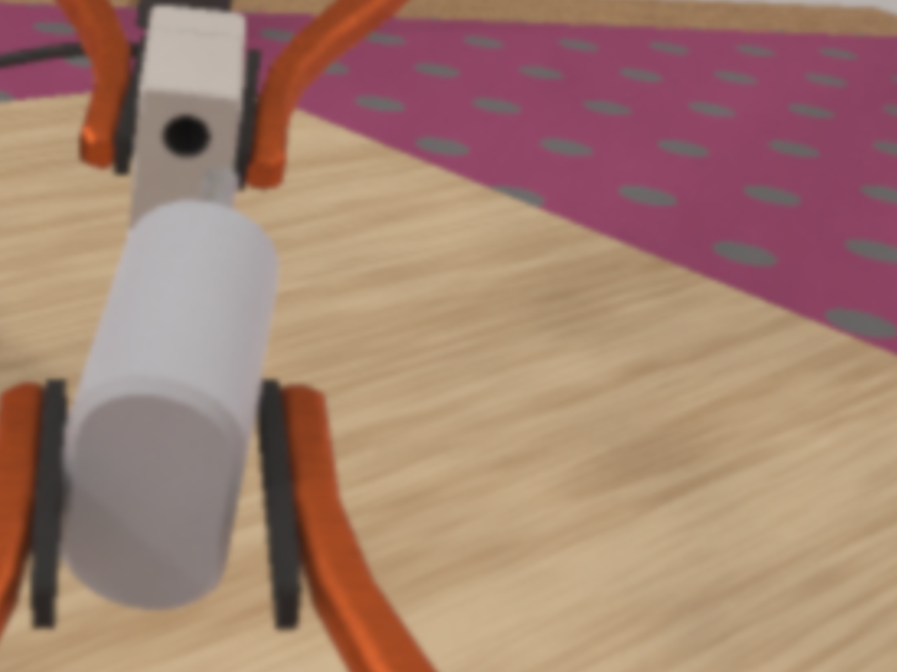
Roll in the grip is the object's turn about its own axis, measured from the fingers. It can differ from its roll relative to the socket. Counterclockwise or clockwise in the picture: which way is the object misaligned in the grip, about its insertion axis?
clockwise
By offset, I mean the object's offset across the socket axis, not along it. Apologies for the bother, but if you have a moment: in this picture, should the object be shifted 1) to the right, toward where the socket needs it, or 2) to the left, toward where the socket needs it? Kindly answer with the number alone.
2
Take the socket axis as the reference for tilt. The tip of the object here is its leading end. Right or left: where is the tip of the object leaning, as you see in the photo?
right
